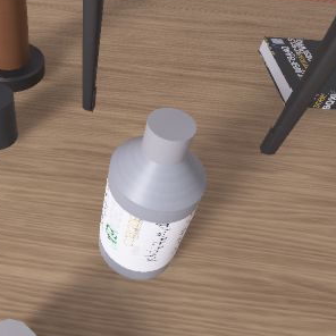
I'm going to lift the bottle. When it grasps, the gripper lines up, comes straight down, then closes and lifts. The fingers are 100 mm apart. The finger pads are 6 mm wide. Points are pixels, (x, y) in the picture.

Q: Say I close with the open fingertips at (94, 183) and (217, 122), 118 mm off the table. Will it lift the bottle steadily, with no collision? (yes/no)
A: yes
